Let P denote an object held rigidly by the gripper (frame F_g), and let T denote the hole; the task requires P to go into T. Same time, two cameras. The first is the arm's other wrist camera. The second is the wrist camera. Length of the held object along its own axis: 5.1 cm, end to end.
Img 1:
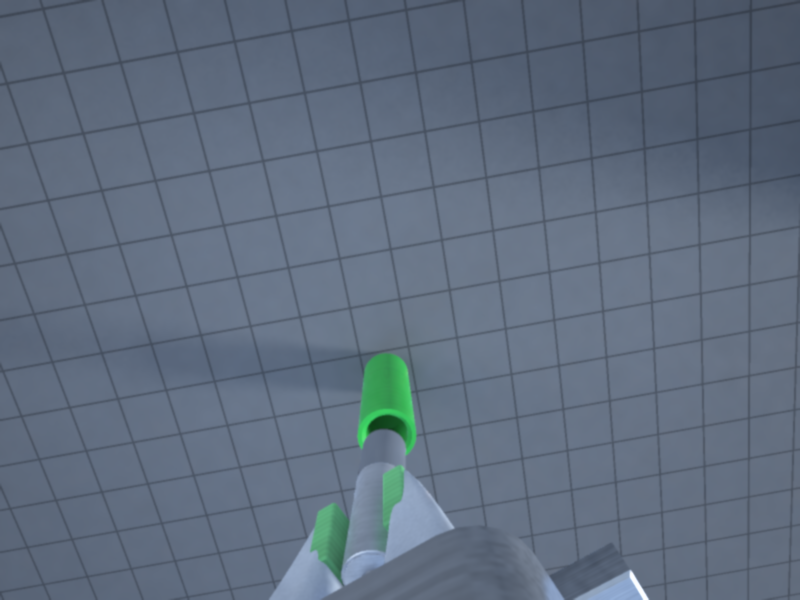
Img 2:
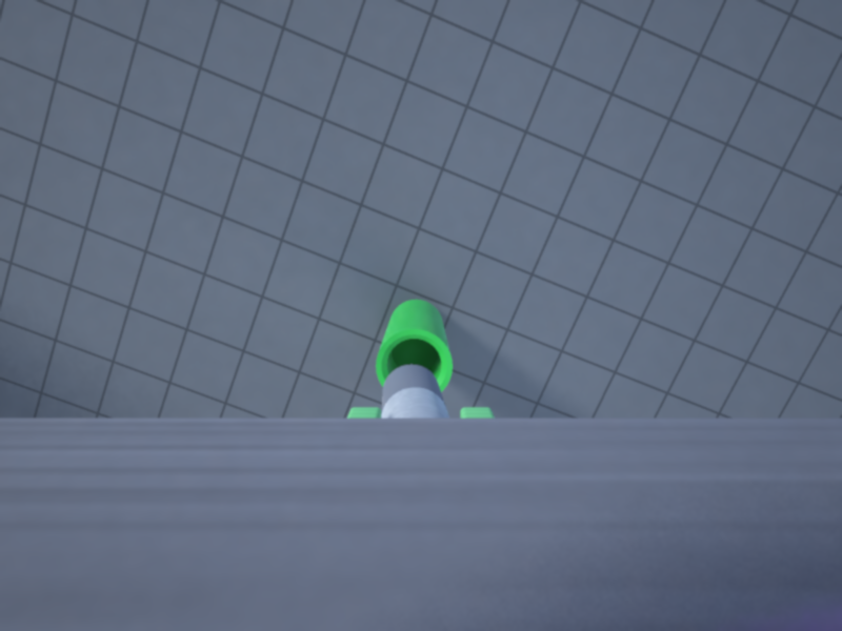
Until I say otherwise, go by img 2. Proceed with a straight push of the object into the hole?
Not yet. Swing the object's tail end 4° left, pivoting on its tip. Shift the object 2.9 mm to the near side. Then push it straight in.
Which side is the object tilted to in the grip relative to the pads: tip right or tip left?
left
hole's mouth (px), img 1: [387, 435]
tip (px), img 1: [384, 447]
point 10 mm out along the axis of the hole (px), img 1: [387, 451]
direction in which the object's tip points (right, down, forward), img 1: [0.02, -0.26, 0.96]
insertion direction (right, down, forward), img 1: [-0.04, -0.23, 0.97]
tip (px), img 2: [411, 391]
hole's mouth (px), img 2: [414, 366]
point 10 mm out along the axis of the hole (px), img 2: [413, 377]
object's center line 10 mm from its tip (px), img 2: [413, 405]
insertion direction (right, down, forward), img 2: [0.00, -0.17, 0.98]
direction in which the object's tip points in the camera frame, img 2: [-0.06, -0.17, 0.98]
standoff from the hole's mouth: 12.4 mm
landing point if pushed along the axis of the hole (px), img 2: [412, 376]
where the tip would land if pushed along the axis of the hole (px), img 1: [384, 428]
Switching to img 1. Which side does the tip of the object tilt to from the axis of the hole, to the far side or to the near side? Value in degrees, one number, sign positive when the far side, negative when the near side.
-2
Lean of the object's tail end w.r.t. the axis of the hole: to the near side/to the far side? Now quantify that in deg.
2° to the far side
